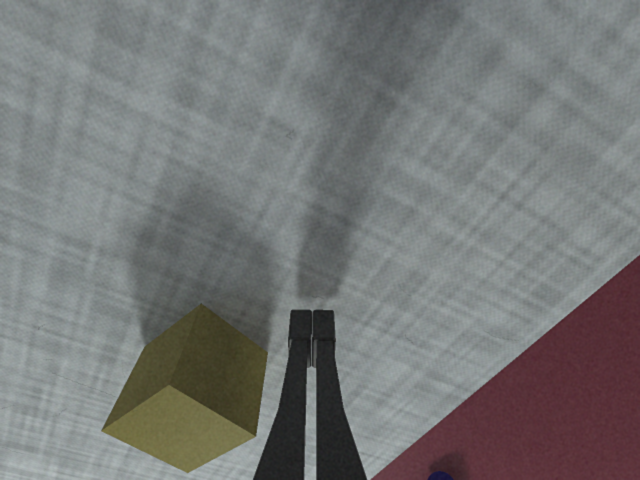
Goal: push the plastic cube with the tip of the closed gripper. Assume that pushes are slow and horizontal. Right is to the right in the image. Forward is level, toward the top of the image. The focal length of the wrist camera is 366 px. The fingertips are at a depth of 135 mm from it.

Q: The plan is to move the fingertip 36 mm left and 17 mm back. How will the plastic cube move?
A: It slides along with almost no turn.

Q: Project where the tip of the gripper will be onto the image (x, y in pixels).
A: (219, 355)

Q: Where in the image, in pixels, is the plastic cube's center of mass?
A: (194, 387)

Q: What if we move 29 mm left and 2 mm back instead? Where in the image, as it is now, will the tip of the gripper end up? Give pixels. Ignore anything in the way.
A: (235, 328)
